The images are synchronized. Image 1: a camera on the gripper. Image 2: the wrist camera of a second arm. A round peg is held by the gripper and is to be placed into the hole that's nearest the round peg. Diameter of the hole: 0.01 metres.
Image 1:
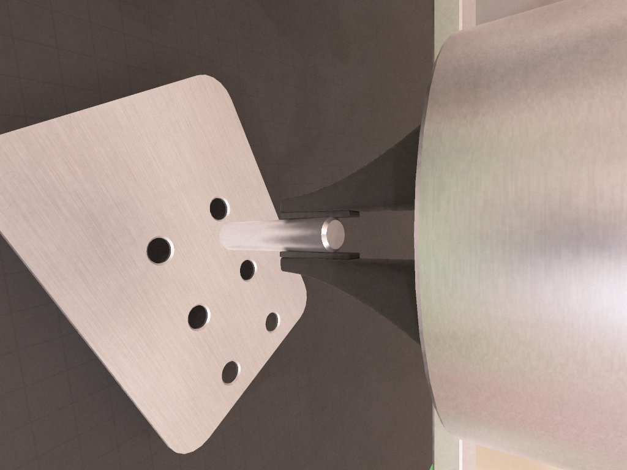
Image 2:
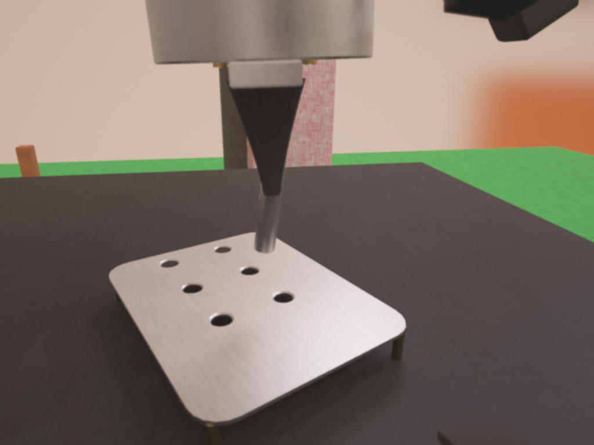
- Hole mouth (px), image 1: (160, 250)
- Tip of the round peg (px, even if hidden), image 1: (229, 236)
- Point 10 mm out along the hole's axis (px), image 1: (176, 251)
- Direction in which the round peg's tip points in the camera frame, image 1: [-0.74, 0.01, 0.67]
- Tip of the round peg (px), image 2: (264, 250)
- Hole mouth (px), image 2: (283, 296)
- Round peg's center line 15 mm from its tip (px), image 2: (267, 220)
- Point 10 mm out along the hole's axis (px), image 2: (283, 279)
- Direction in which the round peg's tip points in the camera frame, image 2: [-0.13, 0.92, 0.36]
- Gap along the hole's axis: 28.4 mm
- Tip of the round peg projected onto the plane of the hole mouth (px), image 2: (265, 303)
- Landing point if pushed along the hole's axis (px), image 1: (181, 236)
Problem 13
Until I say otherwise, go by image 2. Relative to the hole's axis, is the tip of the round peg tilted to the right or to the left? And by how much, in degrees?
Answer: 7° left
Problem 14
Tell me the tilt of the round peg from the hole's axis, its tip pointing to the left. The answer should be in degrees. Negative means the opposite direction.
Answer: 7
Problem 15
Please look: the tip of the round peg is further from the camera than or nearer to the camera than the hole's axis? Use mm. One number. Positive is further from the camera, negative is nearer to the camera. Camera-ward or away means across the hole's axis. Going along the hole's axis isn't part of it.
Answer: -5.6
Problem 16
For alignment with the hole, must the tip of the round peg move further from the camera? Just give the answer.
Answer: Yes
